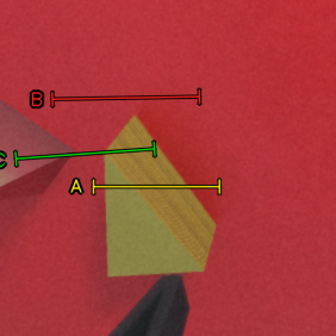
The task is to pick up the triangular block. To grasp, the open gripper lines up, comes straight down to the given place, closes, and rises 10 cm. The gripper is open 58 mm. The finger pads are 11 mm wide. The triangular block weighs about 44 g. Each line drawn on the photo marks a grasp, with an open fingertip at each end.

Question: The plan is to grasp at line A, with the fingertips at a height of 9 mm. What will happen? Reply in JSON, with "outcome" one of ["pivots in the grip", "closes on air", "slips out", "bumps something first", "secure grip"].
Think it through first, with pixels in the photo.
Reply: Open fingertips: [93, 186] and [219, 186]
Way in: clear.
The fingers overlap it by 27 mm from their tips.
Width at the pads: 26 mm
Once gripped, the pads press on it about 20° from head-on.
Weight: about 44 g
Center of mass: [152, 215], 10 mm horizontally from the middle of where it's gripped
The pads can hold that.
Answer: {"outcome": "secure grip"}
